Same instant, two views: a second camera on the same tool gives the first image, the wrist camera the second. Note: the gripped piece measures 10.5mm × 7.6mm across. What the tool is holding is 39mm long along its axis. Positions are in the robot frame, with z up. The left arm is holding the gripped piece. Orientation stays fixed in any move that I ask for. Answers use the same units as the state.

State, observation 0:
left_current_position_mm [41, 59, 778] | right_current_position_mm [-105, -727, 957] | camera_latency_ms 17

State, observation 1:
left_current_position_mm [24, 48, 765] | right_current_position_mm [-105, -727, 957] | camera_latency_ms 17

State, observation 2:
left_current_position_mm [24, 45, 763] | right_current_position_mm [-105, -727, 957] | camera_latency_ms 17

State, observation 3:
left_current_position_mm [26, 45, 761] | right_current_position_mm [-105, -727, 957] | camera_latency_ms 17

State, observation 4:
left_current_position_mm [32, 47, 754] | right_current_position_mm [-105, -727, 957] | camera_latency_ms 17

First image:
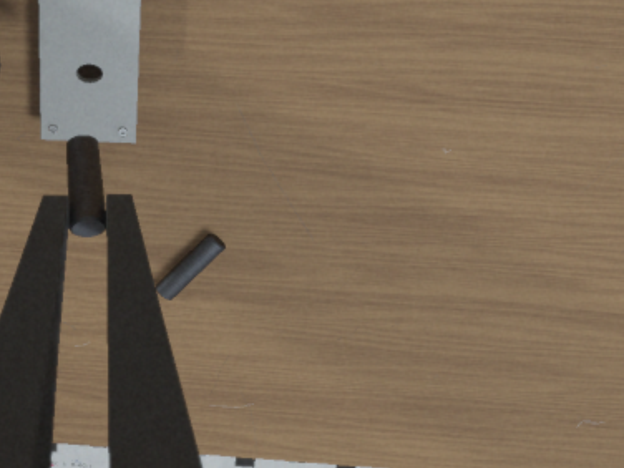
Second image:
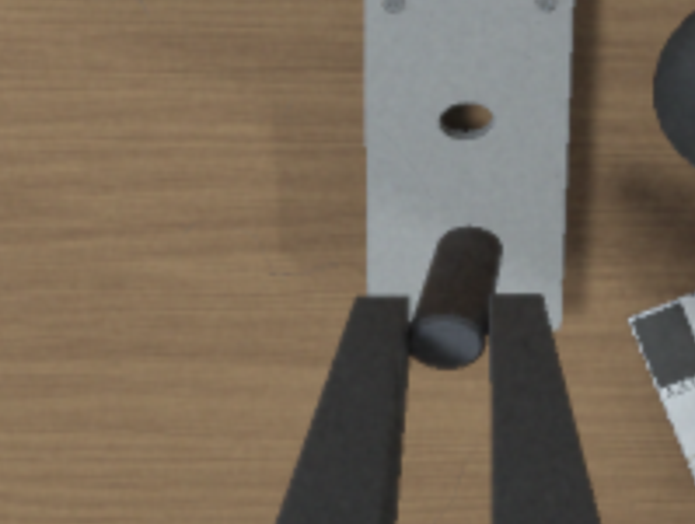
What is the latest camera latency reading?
17 ms
